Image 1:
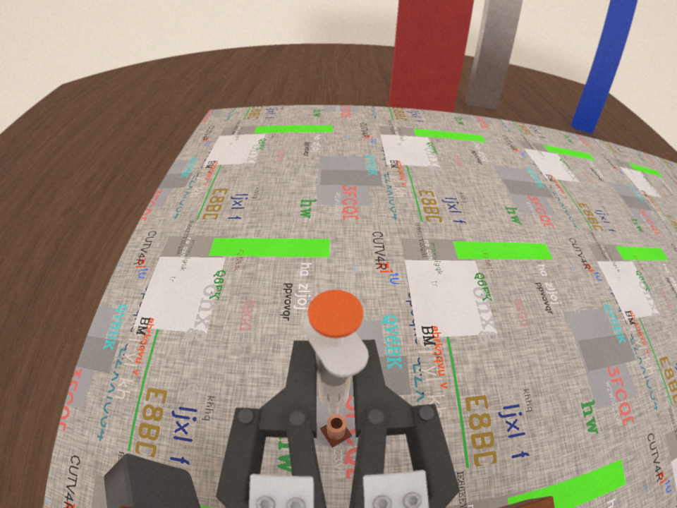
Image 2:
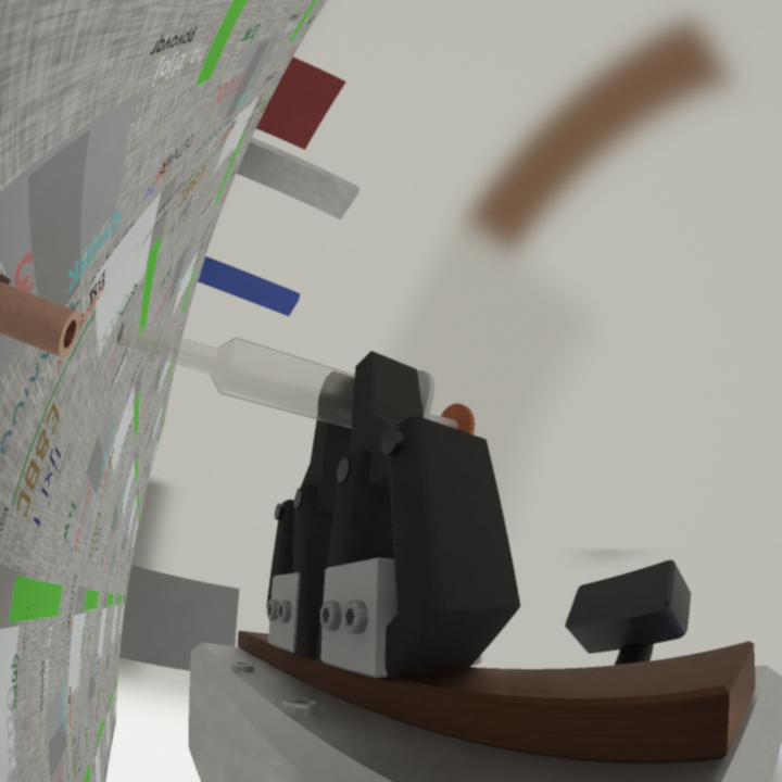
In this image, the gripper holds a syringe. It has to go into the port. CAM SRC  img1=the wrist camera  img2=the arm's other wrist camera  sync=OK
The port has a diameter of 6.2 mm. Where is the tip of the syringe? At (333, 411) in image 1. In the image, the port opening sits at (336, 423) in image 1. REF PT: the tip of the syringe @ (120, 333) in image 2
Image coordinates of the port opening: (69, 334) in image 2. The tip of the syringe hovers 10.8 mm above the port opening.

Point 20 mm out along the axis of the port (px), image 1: (337, 413)
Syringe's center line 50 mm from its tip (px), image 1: (334, 369)
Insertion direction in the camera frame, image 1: [-0.02, 0.66, 0.75]
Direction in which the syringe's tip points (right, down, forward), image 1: [-0.02, 0.70, 0.71]
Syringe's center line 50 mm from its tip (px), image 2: (336, 396)
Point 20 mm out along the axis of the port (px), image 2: (154, 364)
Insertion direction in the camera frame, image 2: [-0.85, -0.31, -0.44]
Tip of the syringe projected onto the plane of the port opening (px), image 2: (76, 316)
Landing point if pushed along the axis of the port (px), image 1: (333, 417)
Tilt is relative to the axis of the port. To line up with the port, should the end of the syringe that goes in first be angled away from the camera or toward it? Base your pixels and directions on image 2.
away
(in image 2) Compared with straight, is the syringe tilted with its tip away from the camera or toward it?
It's tilted with its tip toward the camera.
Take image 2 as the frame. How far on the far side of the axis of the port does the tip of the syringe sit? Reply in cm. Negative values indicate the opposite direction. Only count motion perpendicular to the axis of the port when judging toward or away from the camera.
0.04
